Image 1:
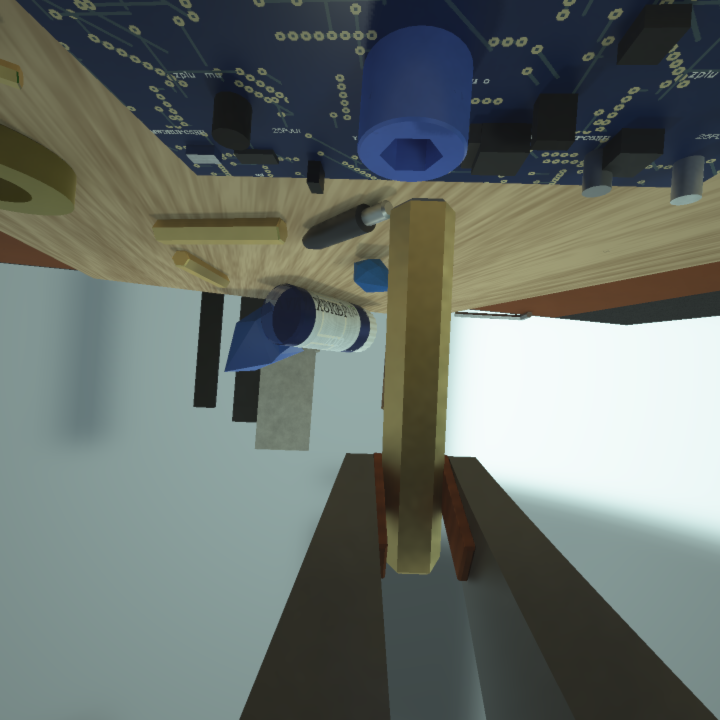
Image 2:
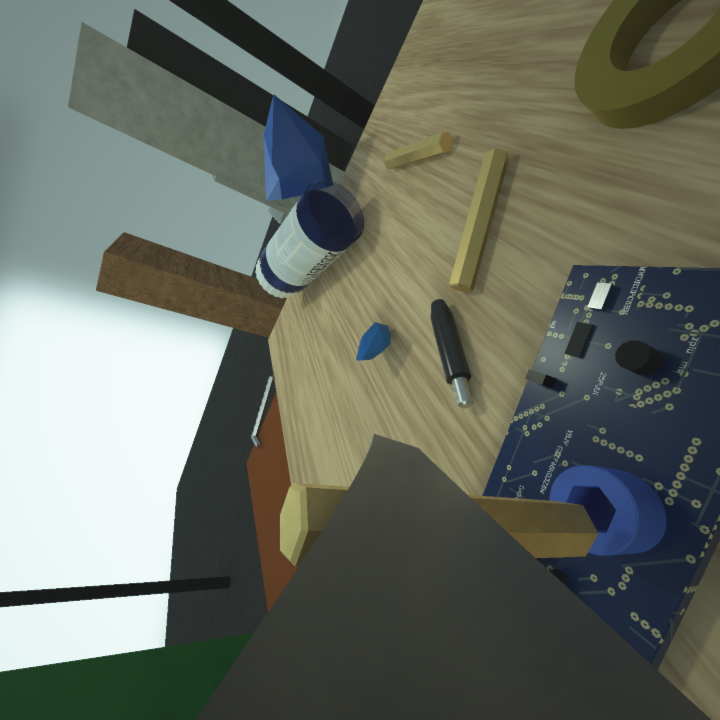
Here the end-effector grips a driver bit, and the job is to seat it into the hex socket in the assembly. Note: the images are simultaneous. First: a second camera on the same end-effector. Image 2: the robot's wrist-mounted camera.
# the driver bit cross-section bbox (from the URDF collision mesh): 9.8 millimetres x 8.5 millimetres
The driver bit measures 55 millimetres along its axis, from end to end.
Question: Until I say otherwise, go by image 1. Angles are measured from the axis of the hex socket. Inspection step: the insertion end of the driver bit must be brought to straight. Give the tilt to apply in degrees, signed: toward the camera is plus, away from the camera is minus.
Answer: -4°
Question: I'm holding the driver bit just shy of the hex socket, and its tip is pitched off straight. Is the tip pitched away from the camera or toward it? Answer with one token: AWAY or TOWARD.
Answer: TOWARD
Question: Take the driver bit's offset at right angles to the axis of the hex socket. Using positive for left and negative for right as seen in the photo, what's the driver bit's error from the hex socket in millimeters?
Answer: -2 mm
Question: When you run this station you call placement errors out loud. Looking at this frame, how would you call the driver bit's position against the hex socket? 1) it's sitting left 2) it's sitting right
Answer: 2
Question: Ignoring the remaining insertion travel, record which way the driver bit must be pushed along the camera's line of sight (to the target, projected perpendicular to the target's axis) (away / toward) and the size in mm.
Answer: Away, 3 mm
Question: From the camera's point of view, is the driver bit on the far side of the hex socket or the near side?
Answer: The near side
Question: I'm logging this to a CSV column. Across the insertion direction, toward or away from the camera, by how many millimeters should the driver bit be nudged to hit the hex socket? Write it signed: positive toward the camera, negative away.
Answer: -3
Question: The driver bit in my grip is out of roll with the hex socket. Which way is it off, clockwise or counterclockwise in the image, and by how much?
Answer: Clockwise, by 5°.
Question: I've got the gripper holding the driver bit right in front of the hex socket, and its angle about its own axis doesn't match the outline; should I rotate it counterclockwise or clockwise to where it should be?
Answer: Rotate it 5° counterclockwise.
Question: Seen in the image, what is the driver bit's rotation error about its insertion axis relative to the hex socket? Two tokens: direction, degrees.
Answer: clockwise 5
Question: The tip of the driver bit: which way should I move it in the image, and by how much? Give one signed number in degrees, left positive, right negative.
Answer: -2°
